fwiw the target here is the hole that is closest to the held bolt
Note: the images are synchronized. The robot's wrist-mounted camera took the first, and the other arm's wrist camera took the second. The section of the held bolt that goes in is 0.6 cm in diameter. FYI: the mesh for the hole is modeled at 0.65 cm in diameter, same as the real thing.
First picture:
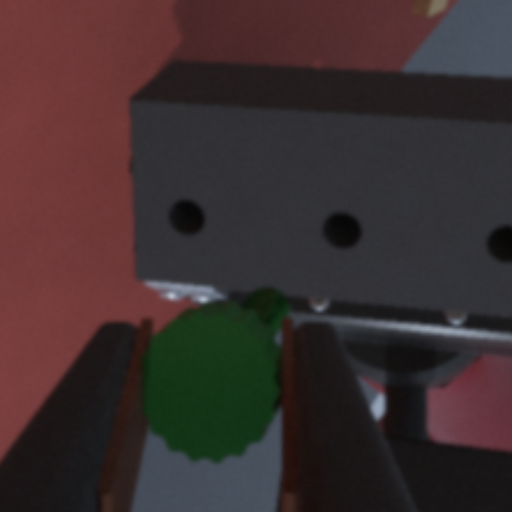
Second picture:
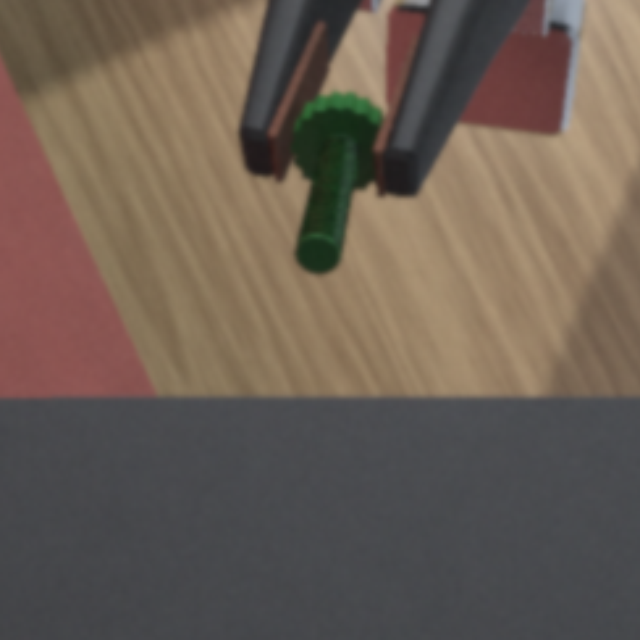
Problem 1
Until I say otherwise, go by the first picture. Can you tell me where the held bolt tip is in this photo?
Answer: [268, 308]
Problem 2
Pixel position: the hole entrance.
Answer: [342, 230]
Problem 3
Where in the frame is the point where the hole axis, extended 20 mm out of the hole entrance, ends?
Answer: [323, 291]
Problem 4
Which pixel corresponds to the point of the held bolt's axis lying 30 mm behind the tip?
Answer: [215, 376]
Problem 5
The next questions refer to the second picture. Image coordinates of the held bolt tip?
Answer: [317, 255]
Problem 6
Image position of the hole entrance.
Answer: [351, 464]
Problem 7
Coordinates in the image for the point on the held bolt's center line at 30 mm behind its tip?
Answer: [341, 146]
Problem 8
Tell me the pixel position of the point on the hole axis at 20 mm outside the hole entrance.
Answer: [360, 309]
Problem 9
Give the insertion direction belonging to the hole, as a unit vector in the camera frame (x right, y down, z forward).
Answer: [0.01, 0.75, -0.66]
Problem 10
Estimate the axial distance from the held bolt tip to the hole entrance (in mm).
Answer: 30.2 mm
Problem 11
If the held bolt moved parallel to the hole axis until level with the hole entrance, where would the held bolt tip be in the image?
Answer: [295, 476]
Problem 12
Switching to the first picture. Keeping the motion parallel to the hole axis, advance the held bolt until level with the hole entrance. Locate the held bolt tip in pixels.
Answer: [306, 213]
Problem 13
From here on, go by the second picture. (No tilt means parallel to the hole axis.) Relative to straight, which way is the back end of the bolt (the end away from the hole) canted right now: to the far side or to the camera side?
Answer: Far side
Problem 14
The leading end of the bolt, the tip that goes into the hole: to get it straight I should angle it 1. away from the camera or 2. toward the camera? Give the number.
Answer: 1
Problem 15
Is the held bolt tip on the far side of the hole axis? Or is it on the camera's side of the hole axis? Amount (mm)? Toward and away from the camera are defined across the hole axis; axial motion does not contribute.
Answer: far side, 3.2 mm
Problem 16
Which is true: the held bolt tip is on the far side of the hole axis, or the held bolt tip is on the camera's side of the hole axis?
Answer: far side
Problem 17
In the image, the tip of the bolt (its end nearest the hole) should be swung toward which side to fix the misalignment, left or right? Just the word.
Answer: right
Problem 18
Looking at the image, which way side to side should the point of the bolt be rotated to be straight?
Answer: Right
